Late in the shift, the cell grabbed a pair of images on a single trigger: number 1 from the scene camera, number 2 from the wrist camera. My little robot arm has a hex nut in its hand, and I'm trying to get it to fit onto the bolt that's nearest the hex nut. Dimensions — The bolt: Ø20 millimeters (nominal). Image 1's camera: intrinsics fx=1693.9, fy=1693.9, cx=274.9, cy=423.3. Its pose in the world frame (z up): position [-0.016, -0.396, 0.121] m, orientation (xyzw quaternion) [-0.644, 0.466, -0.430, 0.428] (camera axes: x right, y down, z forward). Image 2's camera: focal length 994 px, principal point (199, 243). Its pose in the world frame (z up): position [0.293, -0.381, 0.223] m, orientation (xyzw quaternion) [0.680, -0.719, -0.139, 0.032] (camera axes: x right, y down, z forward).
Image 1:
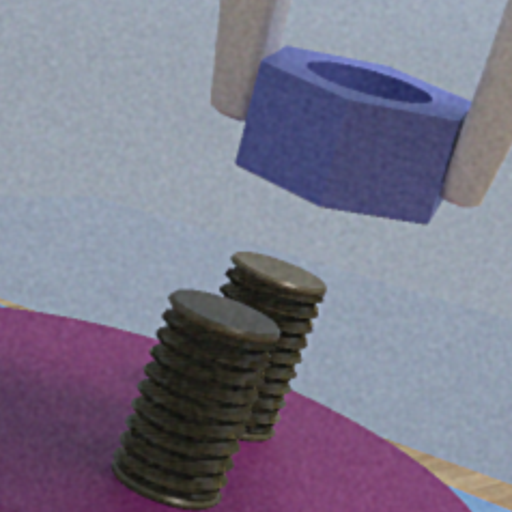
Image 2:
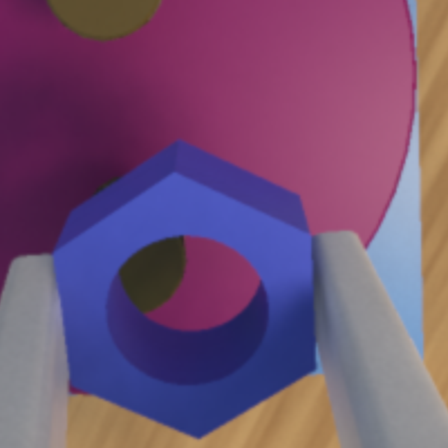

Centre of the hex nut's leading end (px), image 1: (341, 183)
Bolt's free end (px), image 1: (226, 311)
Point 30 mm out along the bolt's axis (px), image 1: (287, 137)
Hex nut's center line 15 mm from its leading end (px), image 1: (366, 94)
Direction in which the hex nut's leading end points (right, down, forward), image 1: [-0.25, 0.89, 0.38]
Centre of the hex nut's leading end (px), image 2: (190, 264)
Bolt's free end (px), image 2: (128, 262)
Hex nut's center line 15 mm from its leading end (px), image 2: (187, 306)
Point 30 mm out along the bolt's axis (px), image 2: (123, 316)
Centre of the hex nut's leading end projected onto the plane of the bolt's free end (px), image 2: (184, 226)
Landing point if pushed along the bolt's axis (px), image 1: (288, 327)

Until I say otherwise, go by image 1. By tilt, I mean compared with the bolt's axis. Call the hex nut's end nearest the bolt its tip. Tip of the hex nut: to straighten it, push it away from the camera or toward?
Toward

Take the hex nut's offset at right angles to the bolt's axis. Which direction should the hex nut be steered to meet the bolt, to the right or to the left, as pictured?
It should be steered to the left.

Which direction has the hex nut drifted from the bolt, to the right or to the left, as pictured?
It has drifted to the right.

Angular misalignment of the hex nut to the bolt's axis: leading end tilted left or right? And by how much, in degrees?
Right, 5°

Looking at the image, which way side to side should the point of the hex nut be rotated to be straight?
Left

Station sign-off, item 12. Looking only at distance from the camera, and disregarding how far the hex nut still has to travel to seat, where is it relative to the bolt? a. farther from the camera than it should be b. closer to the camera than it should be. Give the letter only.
a

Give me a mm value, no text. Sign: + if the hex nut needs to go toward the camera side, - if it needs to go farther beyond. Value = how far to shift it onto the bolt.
4

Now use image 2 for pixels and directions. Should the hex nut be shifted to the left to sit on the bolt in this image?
Yes
